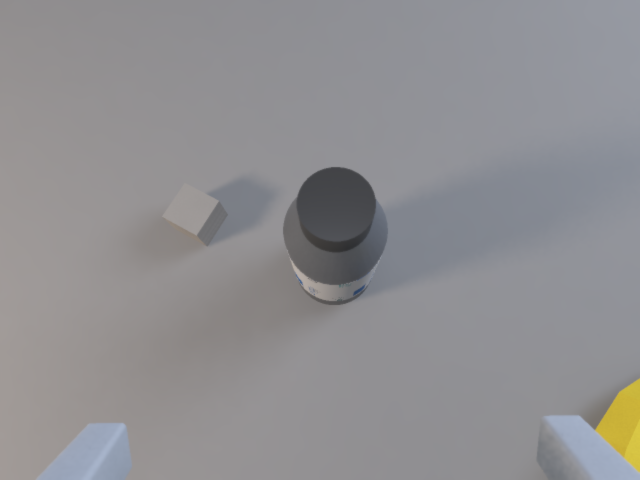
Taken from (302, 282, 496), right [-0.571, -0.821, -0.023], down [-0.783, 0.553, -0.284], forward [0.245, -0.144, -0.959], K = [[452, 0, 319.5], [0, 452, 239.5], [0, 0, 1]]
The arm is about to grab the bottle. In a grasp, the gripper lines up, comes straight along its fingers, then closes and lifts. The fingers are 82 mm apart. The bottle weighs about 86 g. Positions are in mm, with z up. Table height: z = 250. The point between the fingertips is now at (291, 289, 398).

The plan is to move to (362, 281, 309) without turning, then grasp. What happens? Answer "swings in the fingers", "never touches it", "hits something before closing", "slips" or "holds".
hits something before closing
